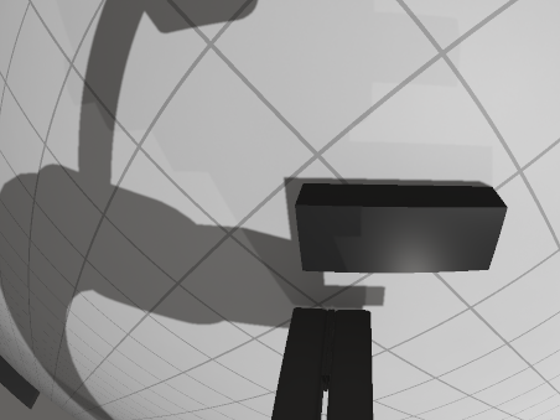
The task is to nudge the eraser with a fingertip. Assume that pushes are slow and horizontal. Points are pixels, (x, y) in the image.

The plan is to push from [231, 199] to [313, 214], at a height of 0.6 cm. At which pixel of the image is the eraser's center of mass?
[400, 229]

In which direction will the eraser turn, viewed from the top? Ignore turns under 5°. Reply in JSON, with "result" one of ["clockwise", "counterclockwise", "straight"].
{"result": "straight"}
